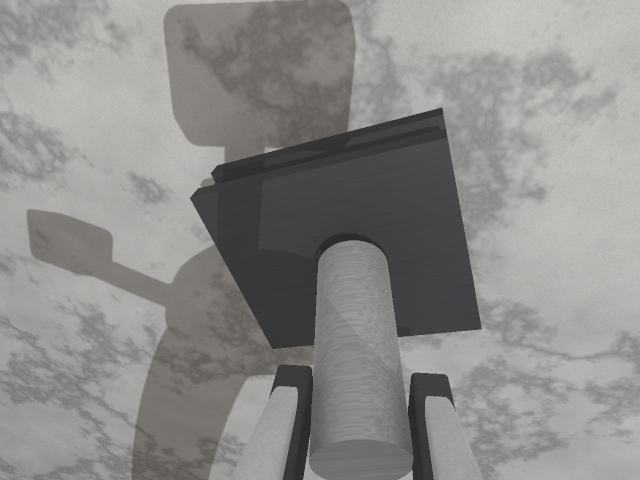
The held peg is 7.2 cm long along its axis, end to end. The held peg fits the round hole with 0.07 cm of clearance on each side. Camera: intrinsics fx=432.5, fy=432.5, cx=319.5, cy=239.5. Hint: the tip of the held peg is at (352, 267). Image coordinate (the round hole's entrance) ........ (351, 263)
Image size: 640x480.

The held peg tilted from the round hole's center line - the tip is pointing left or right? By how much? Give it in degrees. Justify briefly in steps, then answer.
Tip at (352, 267)
50 mm back along its center line: (357, 385)
If it were straight, that would be at (332, 375)
The difference has a component of 26.8 px right
At about 3.49 px/mm, that's 26.8 / 3.49 = 7.7 mm
Its back end leans asin(7.7 / 50) = 9° that way, so its tip points left
Answer: Left, 9 degrees
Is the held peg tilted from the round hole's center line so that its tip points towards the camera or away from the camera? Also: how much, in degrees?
Towards, 3 degrees
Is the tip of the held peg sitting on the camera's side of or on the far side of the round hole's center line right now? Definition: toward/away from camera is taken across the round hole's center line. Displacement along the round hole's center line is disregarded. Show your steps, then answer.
Tip at (352, 267), round hole at (351, 263)
Gap along the axis ≈ 7.7 mm
Pushed straight in, it lands at (354, 254)
Its miss has a component of 8.9 px towards the camera
Scale that way ≈ 1.99 px/mm
Offset = 8.9 / 1.99 = 4.5 mm
Answer: Camera's side
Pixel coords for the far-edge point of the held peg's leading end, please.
(347, 290)
